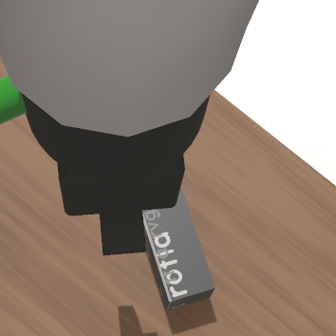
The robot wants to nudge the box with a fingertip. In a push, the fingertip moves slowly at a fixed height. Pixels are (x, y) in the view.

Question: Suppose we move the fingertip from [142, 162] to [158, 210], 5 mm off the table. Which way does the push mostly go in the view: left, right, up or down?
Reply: down

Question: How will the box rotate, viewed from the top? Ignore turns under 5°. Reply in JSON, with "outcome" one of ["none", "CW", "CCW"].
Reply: {"outcome": "none"}
